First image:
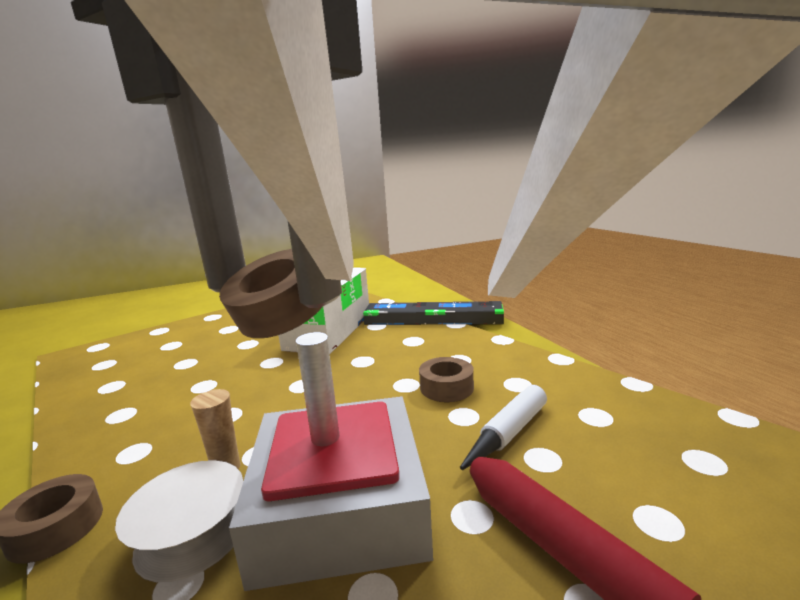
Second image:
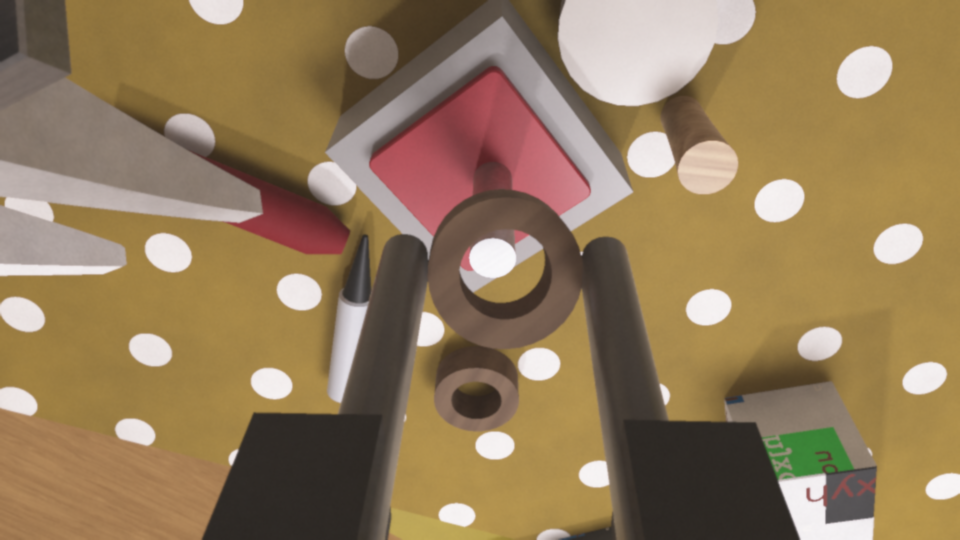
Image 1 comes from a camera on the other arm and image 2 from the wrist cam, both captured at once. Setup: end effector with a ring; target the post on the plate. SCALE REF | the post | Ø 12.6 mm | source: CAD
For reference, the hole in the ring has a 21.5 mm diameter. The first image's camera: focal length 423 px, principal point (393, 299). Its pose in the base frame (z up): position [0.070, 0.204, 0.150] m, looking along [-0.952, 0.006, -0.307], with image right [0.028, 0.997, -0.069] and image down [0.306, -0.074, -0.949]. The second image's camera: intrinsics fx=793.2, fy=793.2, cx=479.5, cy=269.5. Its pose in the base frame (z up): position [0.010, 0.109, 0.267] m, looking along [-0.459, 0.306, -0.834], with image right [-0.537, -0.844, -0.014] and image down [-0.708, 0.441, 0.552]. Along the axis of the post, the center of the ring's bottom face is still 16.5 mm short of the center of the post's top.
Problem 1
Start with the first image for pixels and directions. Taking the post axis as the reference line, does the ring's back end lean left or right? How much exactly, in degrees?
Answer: left, 16.3 degrees
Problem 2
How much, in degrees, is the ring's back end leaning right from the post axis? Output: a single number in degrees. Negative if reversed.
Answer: -16.3
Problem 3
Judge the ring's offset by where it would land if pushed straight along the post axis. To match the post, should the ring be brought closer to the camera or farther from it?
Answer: Farther
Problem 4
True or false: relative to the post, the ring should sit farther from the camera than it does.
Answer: True
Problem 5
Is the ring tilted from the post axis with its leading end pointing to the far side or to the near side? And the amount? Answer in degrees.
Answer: far side, 12.3 degrees
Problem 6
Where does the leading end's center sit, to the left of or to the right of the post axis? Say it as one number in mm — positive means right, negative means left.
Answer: -8.5
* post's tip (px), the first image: (311, 338)
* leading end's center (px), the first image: (284, 306)
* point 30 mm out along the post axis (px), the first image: (301, 266)
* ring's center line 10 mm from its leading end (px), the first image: (272, 285)
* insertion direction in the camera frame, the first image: [0.07, 0.95, 0.31]
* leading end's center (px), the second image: (501, 261)
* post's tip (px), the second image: (492, 258)
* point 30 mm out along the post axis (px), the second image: (492, 325)
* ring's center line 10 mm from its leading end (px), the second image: (504, 270)
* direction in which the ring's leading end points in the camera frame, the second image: [-0.04, -0.23, 0.97]
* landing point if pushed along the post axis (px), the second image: (501, 227)
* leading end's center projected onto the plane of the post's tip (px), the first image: (290, 347)
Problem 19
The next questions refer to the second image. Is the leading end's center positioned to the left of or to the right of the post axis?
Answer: right
